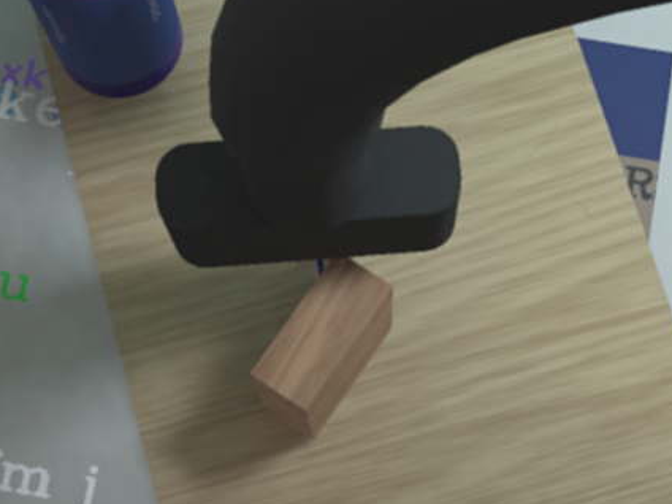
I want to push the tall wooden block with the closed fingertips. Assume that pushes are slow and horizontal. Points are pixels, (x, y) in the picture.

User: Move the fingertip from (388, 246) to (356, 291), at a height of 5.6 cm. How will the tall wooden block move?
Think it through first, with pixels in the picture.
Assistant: In the picture, it goes mostly down.
The center of mass is at (325, 349). Projected to the push's height, it's at (323, 338).
The push's line passes through the center of mass.
Pushing down, through the center of mass, slides it with almost no turn.
Answer: It slides along with almost no turn.
